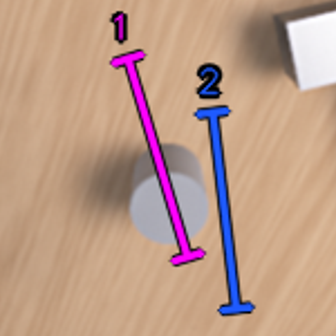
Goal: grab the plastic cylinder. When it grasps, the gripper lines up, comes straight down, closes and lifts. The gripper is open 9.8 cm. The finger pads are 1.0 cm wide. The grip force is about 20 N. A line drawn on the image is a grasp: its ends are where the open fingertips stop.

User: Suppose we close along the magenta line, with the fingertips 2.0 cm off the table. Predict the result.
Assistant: It's held firmly, and lifts cleanly.
